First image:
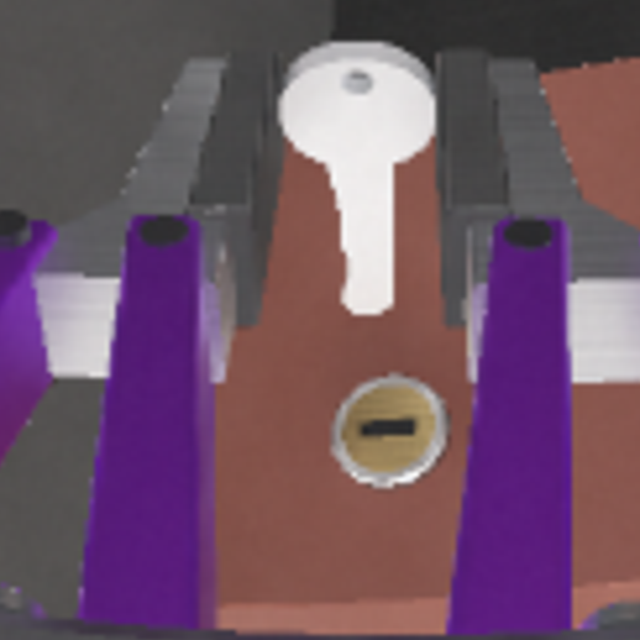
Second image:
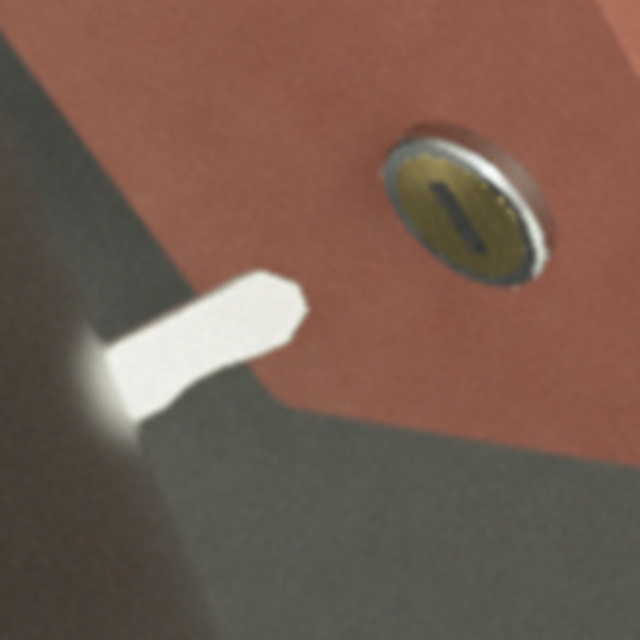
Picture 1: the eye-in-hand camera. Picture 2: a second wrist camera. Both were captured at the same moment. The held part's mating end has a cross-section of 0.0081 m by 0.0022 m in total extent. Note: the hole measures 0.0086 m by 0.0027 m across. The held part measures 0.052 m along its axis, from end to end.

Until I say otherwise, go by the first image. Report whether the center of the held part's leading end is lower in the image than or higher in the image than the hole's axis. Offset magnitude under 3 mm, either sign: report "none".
Higher

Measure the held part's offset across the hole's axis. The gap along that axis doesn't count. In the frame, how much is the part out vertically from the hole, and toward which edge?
14.4 mm, toward the top edge
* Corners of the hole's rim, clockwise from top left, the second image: [425, 180], [445, 179], [490, 253], [470, 253]
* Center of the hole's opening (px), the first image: [387, 428]
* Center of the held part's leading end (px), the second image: [295, 297]

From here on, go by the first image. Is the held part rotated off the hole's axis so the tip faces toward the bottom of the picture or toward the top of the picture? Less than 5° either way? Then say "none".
Down

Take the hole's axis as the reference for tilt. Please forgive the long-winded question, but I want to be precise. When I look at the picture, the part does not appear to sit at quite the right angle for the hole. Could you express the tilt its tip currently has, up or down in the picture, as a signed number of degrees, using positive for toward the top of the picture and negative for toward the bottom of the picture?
-7°
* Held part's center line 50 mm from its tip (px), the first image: [357, 61]
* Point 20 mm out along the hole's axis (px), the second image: [325, 371]
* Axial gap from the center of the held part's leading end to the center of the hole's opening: 10.9 mm
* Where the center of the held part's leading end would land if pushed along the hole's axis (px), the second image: [362, 223]

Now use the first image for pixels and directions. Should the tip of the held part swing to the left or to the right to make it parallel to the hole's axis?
Right

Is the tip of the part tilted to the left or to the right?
The tip is tilted to the left.
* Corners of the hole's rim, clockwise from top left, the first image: [359, 422], [416, 417], [416, 434], [359, 438]
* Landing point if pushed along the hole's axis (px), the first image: [386, 341]
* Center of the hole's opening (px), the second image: [458, 217]
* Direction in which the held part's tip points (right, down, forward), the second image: [0.88, -0.41, 0.25]
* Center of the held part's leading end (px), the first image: [365, 309]

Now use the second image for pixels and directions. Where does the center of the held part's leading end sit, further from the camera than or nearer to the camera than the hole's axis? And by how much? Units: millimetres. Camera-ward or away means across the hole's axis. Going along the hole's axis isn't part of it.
Further, 12.9 mm

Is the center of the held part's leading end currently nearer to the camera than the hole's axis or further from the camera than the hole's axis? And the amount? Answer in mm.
Further, 12.9 mm
